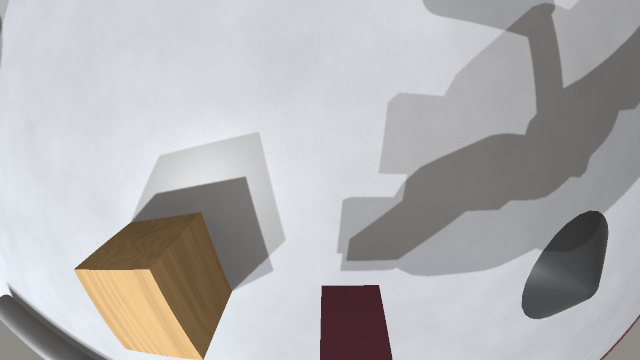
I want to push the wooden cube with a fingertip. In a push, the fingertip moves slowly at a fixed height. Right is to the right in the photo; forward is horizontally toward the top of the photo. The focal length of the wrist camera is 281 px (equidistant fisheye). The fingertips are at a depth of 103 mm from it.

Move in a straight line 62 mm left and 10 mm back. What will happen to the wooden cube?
It slides, and turns clockwise by about 25° (seen from above).
